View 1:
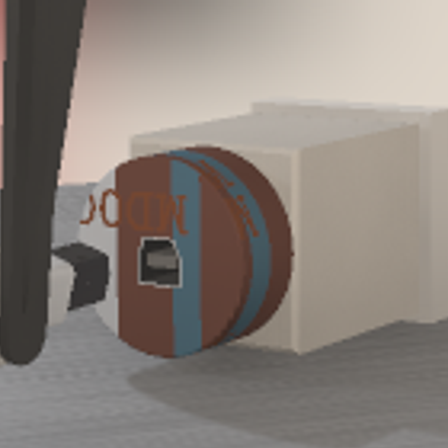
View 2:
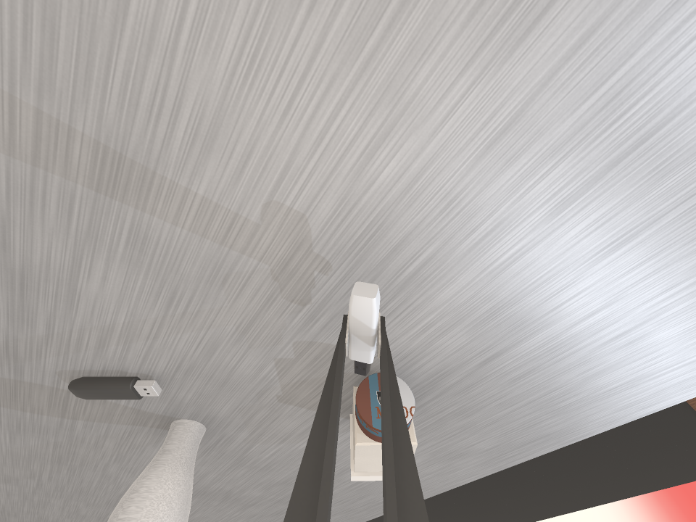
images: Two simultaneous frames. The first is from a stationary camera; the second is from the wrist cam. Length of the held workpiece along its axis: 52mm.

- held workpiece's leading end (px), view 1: (89, 269)
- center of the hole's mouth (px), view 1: (158, 262)
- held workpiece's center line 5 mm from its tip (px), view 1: (70, 274)
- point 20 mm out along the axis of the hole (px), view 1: (89, 280)
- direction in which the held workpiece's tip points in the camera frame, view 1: [0.57, -0.11, 0.81]
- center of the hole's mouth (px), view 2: (384, 397)
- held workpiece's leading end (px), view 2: (361, 368)
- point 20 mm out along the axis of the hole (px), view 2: (387, 379)
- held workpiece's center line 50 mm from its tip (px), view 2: (365, 293)
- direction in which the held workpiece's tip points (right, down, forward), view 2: [0.00, 0.82, 0.58]
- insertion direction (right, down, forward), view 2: [-0.01, 0.81, 0.59]
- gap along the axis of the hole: 40.3 mm
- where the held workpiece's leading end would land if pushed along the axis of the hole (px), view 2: (359, 409)
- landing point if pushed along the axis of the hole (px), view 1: (233, 232)
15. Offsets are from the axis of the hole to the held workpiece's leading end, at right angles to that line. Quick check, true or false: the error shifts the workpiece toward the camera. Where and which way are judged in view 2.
True
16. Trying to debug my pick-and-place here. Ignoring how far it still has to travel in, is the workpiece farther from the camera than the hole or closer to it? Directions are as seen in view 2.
Closer
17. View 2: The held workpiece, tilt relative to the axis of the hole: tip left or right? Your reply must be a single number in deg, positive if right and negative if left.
1
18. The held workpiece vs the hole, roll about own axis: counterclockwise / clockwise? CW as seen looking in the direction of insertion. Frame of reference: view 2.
clockwise
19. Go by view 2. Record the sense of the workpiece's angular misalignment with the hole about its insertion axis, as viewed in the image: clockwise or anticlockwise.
clockwise
